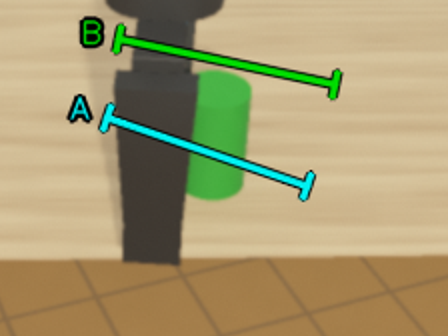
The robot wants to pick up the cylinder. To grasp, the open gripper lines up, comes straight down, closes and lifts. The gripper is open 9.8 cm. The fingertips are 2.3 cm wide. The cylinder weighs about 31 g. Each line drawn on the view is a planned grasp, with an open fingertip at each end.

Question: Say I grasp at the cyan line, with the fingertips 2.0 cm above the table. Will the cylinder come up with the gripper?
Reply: Yes.
